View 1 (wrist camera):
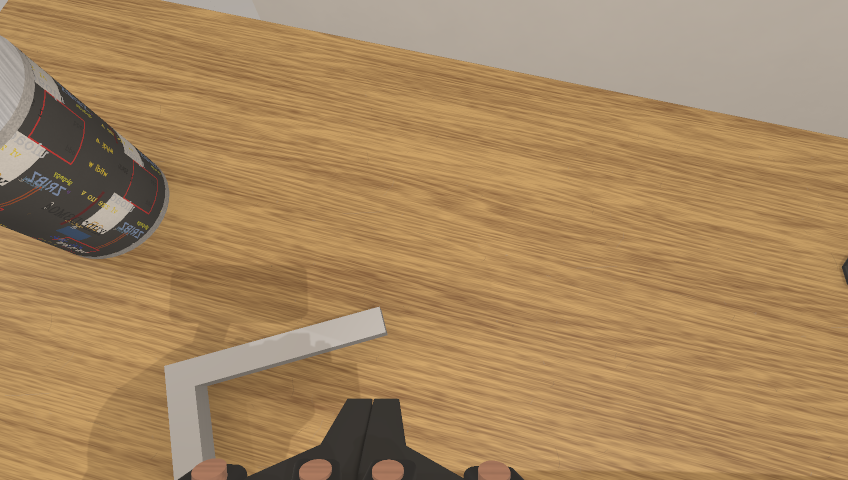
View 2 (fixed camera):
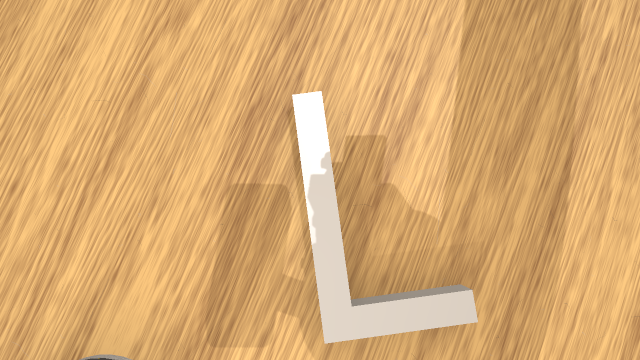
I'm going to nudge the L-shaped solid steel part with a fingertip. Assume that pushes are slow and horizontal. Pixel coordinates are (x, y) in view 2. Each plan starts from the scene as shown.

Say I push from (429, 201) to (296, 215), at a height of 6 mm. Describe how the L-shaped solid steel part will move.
It slides, and turns counterclockwise by about 20° (seen from above).

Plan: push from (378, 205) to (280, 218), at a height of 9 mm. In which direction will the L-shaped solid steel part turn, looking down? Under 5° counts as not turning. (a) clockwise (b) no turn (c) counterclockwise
c

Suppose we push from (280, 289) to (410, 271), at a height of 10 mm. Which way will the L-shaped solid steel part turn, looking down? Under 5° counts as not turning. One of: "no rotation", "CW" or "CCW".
CCW
